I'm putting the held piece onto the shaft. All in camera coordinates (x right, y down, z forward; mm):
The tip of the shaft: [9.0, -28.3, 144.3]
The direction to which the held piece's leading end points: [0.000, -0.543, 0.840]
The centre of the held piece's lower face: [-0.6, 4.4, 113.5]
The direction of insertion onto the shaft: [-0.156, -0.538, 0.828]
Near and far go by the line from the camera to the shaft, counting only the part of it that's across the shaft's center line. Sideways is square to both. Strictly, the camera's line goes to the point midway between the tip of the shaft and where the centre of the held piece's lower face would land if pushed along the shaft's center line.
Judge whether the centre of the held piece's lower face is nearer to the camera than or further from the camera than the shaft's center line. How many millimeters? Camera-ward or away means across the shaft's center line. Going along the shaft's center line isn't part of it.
further, 4 mm

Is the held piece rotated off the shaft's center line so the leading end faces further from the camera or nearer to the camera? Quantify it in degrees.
further, 3 deg

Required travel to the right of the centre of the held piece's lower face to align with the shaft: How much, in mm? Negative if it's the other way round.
19

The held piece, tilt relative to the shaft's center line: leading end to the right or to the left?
right
